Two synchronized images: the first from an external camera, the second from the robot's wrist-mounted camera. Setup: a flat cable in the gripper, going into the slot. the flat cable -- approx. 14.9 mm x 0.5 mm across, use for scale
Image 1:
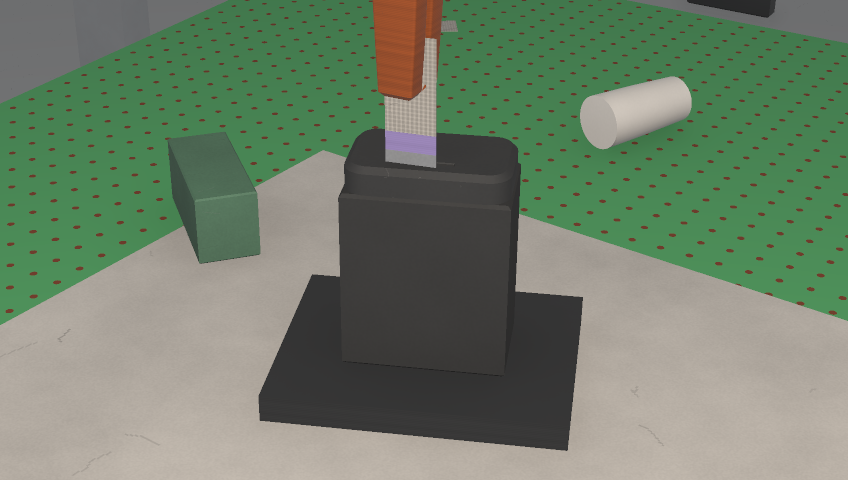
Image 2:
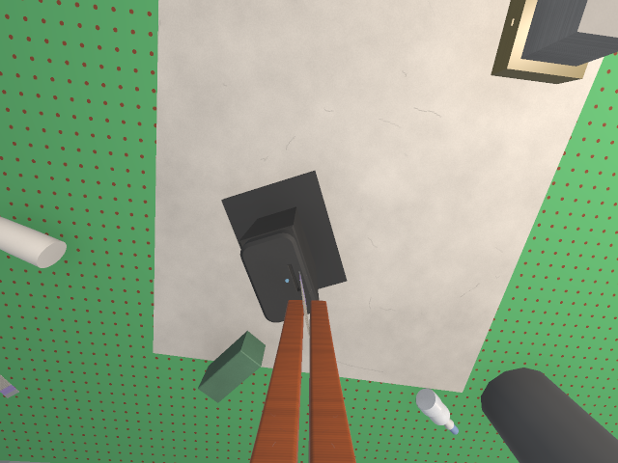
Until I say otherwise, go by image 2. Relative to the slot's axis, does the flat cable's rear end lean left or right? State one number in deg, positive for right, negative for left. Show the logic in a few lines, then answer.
Tip at (302, 284)
30 mm back along its center line: (306, 316)
If it were straight, that would be at (301, 318)
The difference has a component of 4.7 px right
At about 2.44 px/mm, that's 4.7 / 2.44 = 1.9 mm
Its rear end leans asin(1.9 / 30) = 4° that way, so its tip points left
=> 4
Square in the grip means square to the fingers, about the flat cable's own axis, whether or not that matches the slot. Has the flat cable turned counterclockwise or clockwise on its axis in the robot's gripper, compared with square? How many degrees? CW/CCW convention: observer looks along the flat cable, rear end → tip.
12 degrees counterclockwise
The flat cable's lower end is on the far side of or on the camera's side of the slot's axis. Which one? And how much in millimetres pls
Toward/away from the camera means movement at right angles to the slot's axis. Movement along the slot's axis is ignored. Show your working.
Image 2: tip at (302, 284), slot at (294, 278)
Image 1: tip at (410, 164), slot at (426, 162)
Let g be the gap along the axis, d the offset away from image 2's camera, and s the offset to the right in image 2
s ≈ 4.3 mm
In image 2 it looks 2.6 mm out along the axis: 0.44 g + 0.9 d - 0.03 s = 2.6
In image 1 it looks -0.4 mm out along the axis: 0.9 g + 0.21 d - 0.38 s = -0.4
Solving: g = 0.7 mm, d = 2.7 mm
=> 2.7 mm to the far side
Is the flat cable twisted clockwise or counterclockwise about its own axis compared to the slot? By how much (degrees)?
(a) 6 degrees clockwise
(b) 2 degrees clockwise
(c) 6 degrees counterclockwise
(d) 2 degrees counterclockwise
a
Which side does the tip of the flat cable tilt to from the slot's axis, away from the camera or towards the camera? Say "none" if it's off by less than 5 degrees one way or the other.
none
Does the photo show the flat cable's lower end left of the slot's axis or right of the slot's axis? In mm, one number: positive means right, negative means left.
4.3
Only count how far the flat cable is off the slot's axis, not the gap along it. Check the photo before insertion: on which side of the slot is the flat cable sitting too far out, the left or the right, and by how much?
The right, 4.3 mm
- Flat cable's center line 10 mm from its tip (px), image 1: (410, 133)
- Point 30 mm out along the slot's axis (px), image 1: (427, 65)
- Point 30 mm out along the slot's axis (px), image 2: (291, 311)
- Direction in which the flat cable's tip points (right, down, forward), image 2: [-0.08, -0.24, 0.97]
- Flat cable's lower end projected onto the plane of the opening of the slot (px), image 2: (302, 283)
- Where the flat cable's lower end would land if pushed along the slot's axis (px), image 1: (410, 166)
